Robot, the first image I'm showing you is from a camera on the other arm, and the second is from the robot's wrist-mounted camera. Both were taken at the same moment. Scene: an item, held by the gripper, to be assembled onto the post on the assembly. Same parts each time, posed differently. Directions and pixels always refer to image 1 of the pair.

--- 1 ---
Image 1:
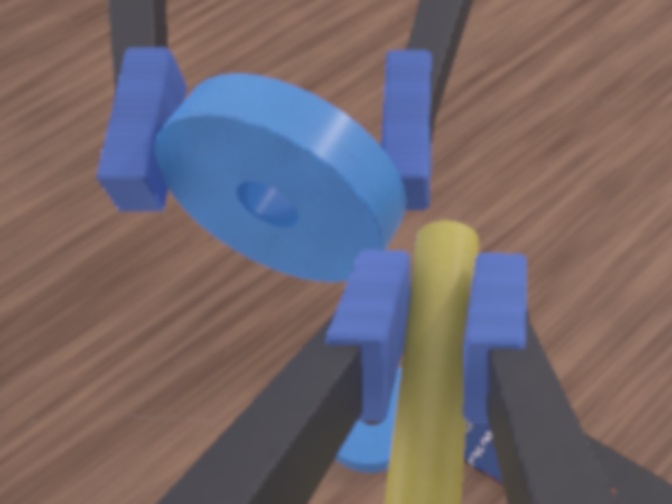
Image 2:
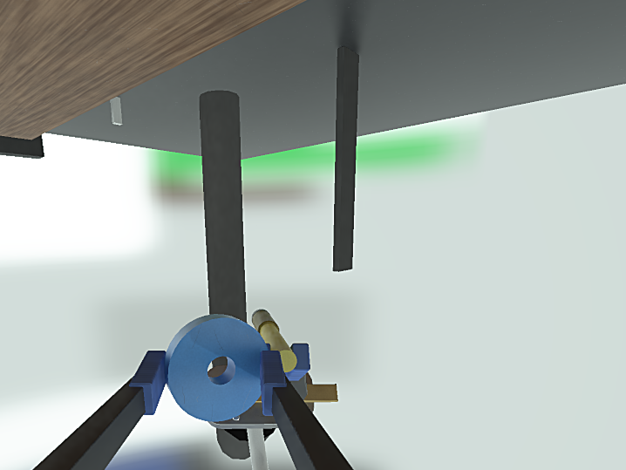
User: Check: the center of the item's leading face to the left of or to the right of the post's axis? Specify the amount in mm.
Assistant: left, 30.3 mm
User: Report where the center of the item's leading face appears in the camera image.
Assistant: [267, 205]
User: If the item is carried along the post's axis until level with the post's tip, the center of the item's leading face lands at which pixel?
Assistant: [259, 237]

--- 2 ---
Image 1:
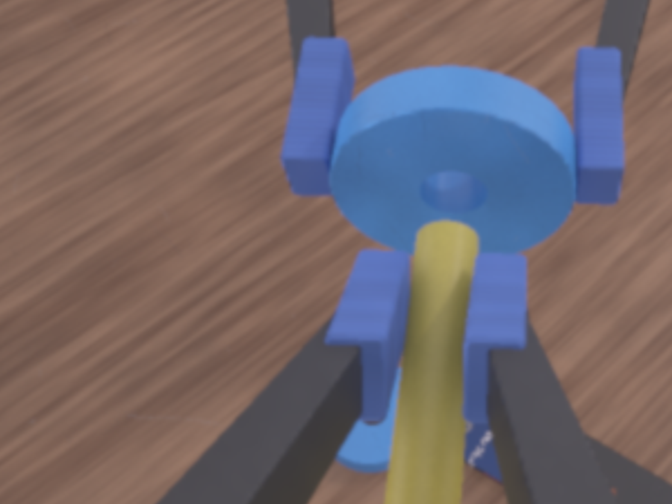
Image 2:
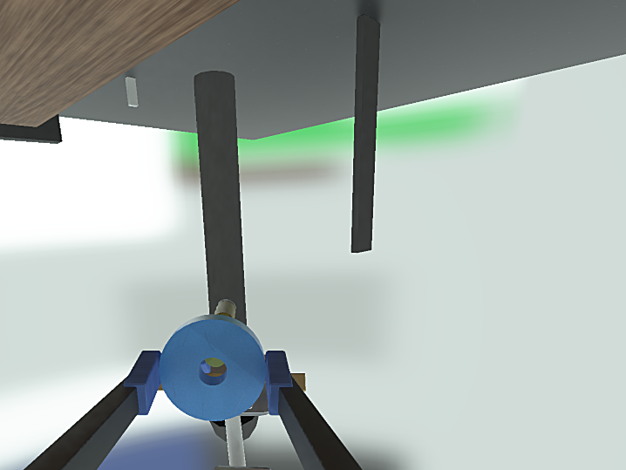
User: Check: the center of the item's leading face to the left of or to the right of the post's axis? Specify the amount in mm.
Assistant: right, 0.2 mm
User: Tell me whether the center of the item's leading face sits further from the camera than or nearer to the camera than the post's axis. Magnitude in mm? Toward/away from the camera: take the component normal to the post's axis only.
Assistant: further, 0.1 mm
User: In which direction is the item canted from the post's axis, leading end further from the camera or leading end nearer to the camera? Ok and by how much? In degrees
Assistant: 0.0 deg
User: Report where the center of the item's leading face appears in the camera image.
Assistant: [453, 193]
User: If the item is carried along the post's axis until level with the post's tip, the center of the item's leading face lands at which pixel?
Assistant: [449, 239]

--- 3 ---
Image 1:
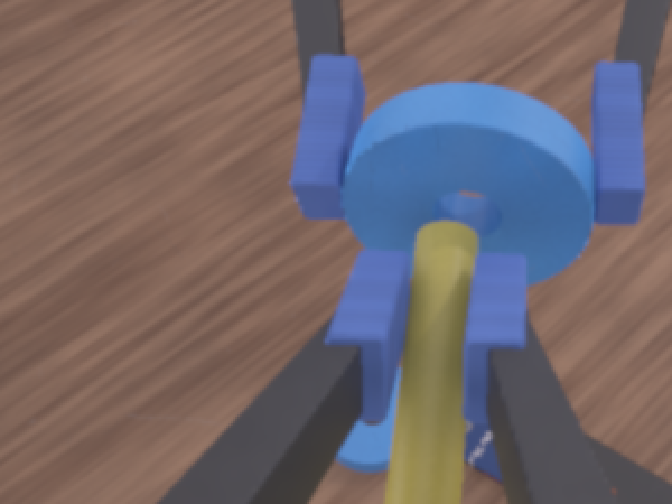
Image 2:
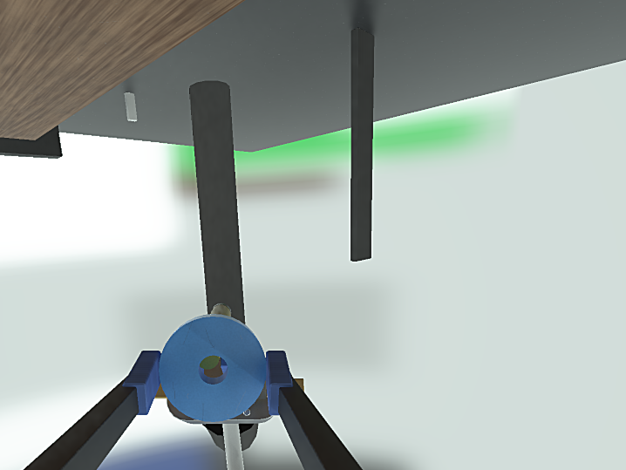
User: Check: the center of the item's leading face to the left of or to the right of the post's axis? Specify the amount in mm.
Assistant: right, 2.9 mm
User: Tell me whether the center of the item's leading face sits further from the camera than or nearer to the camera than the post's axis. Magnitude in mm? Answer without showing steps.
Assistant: nearer, 1.8 mm
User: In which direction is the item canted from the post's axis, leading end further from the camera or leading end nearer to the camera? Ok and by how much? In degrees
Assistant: nearer, 4.0 deg
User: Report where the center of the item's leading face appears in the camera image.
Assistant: [467, 215]
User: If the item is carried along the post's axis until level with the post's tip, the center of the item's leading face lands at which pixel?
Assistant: [465, 234]
